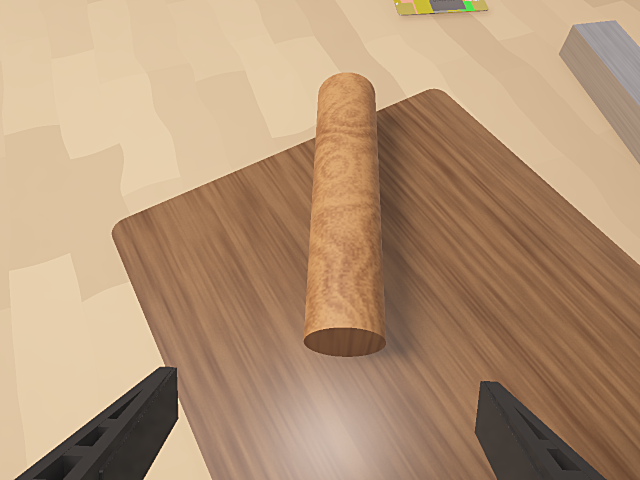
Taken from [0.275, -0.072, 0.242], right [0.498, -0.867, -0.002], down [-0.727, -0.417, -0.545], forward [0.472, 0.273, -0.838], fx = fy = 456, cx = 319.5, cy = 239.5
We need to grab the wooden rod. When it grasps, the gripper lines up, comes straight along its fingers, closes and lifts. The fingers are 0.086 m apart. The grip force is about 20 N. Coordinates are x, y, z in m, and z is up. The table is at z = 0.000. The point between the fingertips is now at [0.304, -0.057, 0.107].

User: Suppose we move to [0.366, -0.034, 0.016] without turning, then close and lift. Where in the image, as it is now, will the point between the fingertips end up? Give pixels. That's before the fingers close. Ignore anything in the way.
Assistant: [344, 316]

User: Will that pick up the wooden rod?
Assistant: Yes
